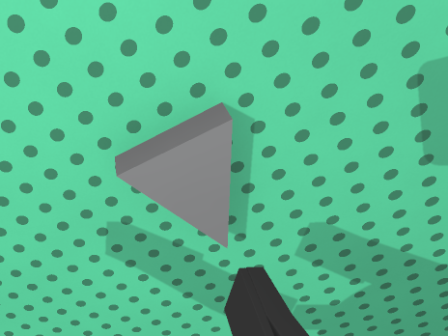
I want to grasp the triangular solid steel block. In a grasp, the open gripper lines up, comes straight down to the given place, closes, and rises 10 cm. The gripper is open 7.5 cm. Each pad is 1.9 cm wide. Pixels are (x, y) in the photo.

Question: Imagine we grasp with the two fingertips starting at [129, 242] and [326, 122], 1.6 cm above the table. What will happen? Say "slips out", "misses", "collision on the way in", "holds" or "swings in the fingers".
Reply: misses
